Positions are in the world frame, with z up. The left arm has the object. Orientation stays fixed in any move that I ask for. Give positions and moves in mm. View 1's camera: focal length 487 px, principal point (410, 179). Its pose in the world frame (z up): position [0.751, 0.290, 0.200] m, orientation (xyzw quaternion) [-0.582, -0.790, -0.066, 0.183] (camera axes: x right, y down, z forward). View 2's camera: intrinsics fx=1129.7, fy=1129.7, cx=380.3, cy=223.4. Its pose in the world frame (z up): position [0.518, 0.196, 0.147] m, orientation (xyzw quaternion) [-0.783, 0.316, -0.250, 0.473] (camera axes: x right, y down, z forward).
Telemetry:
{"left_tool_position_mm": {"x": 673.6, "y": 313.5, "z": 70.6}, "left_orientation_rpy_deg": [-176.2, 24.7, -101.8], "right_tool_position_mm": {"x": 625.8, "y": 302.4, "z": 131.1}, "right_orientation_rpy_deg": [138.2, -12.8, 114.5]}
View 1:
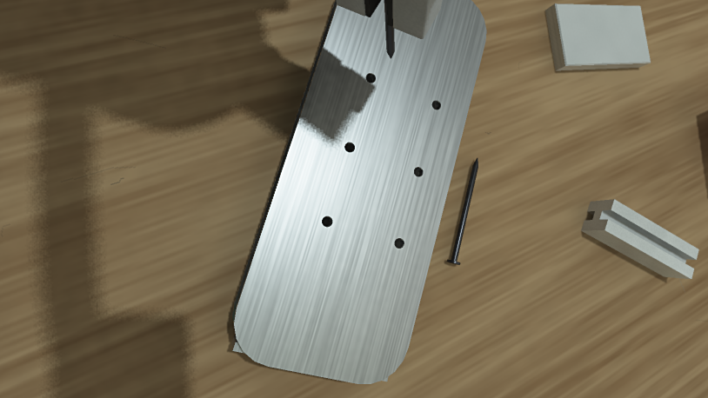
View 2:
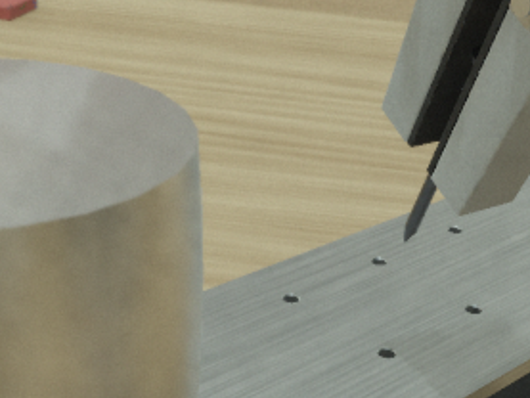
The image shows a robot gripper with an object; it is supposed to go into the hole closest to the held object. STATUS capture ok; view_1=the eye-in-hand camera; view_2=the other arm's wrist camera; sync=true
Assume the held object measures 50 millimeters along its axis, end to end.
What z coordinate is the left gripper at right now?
70.6 mm

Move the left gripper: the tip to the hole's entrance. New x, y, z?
{"x": 672.2, "y": 313.8, "z": 44.6}

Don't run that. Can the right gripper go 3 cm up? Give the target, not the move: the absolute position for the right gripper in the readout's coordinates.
{"x": 625.8, "y": 302.4, "z": 161.1}
